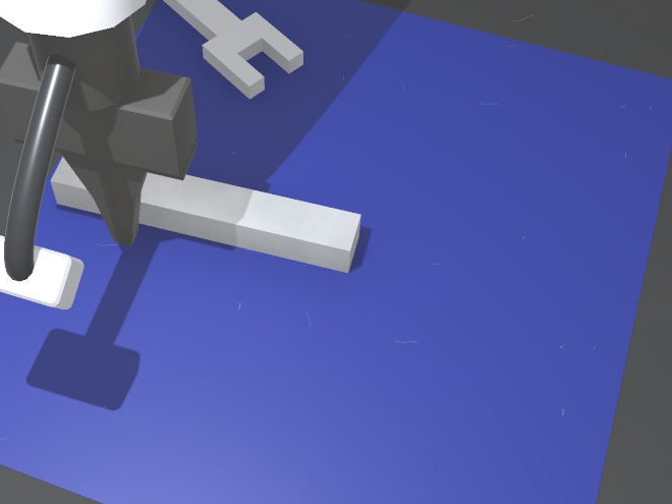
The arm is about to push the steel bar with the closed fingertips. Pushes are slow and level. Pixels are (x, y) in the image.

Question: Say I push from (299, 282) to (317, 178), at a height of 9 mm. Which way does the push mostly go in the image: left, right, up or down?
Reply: up

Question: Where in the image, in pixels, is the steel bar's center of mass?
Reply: (204, 209)

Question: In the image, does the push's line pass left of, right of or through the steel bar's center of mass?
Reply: Right of it

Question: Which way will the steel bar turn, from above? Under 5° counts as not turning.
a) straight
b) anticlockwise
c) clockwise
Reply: b
